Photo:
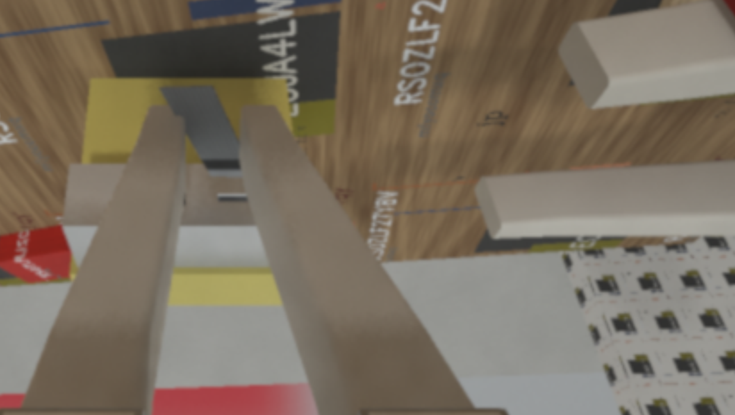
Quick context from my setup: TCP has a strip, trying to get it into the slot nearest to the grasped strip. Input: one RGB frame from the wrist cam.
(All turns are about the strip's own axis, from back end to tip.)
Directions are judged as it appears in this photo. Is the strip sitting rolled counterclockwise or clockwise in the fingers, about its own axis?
clockwise

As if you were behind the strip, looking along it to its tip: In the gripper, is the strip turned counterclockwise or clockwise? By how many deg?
clockwise, 11°

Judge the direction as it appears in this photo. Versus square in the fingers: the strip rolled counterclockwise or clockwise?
clockwise
